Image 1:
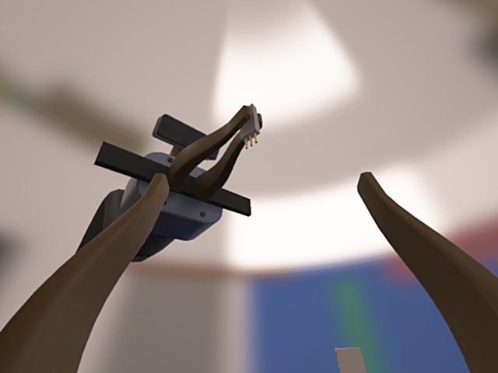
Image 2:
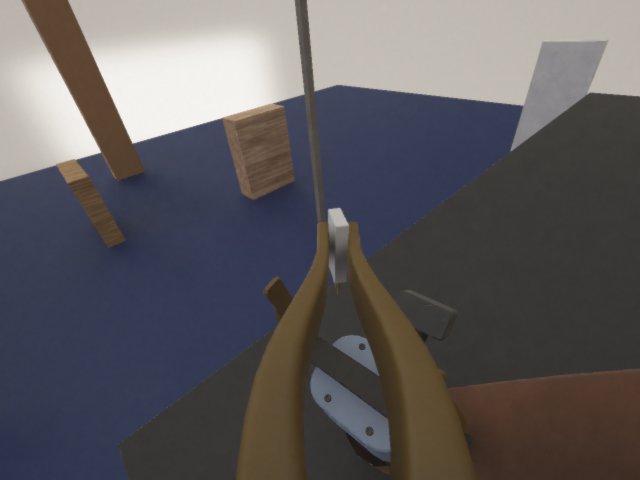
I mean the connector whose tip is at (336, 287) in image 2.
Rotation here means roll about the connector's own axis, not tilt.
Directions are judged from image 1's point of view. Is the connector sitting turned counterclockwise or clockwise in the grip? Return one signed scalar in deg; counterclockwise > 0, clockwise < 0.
-12
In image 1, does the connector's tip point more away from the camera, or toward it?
Toward
